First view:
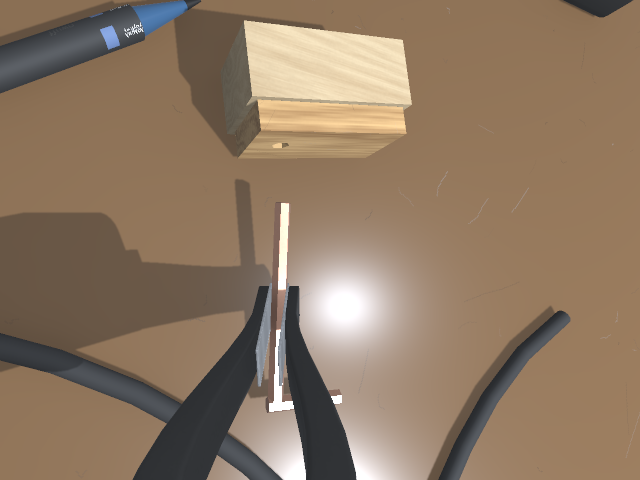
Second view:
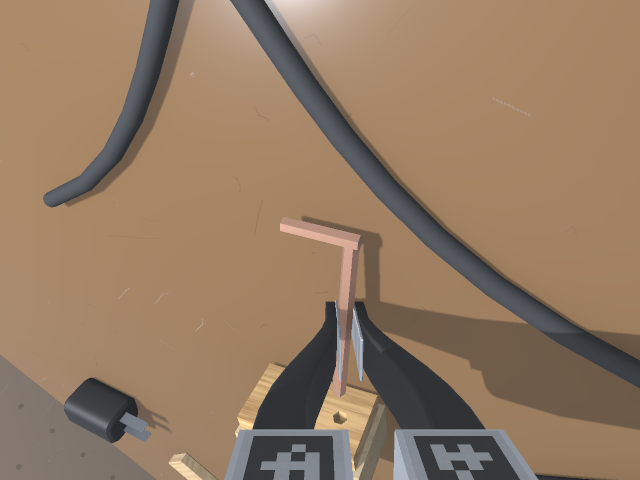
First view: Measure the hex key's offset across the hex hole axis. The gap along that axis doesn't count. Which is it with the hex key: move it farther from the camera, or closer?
Move it farther from the camera, 2 mm.
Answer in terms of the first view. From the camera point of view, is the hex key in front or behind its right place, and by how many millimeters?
In front, 2 mm
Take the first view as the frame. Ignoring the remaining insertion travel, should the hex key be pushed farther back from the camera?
Yes.
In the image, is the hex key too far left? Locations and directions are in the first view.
Yes
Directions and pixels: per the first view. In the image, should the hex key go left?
No
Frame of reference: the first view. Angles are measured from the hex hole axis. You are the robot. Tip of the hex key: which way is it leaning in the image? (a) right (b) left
a
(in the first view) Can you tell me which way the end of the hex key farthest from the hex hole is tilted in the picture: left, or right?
Left
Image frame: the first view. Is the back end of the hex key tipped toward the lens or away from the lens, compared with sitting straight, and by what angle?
Away from the lens, 7°
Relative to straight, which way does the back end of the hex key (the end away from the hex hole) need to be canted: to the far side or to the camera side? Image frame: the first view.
Camera side
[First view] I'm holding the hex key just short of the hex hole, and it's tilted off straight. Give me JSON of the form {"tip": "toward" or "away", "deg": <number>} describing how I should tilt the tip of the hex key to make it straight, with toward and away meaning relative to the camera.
{"tip": "away", "deg": 7}
